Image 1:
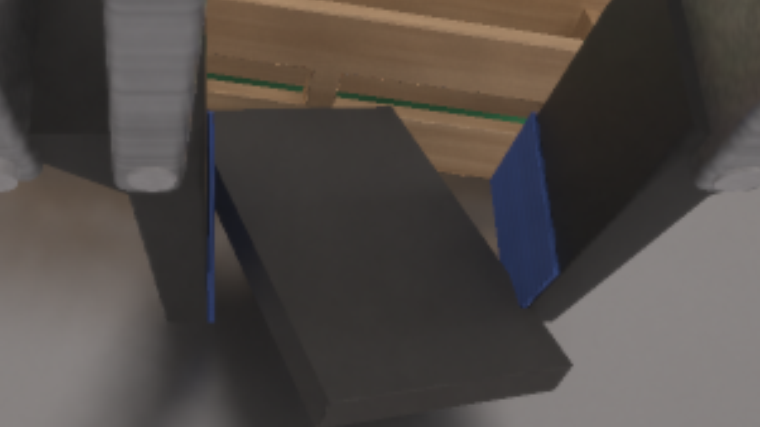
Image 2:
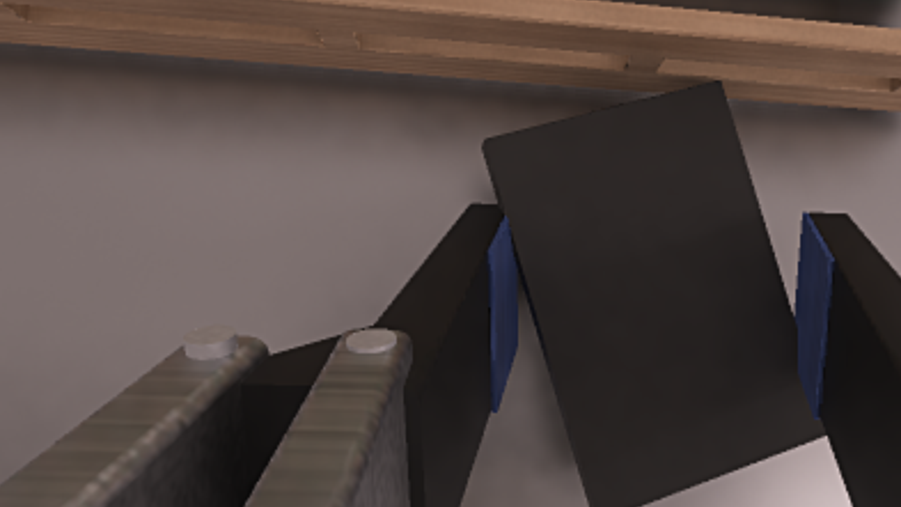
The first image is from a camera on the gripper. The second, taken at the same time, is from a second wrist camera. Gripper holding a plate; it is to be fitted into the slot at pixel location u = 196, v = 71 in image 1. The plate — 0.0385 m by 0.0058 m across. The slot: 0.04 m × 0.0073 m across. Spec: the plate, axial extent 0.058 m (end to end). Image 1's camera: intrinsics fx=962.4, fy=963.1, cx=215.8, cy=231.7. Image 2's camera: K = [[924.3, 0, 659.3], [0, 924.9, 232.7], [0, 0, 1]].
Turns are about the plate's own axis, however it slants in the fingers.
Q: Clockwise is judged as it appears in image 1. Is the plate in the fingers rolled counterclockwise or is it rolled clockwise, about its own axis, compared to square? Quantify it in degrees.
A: 14° clockwise

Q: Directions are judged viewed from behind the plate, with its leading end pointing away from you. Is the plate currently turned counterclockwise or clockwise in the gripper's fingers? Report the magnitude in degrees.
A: 14° clockwise
